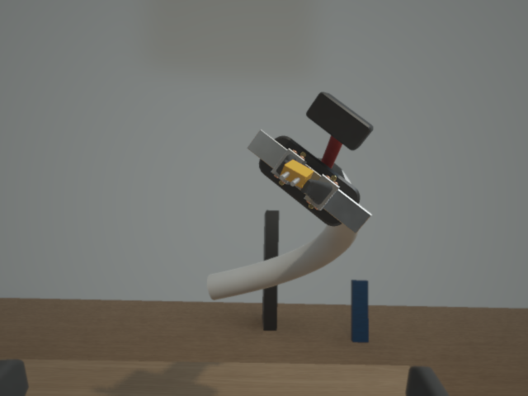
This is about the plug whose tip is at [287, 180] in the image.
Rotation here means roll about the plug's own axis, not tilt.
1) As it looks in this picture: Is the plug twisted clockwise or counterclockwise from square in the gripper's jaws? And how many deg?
counterclockwise, 8.9 degrees
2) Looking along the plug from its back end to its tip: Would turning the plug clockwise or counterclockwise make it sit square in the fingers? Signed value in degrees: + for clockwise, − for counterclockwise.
-8.9
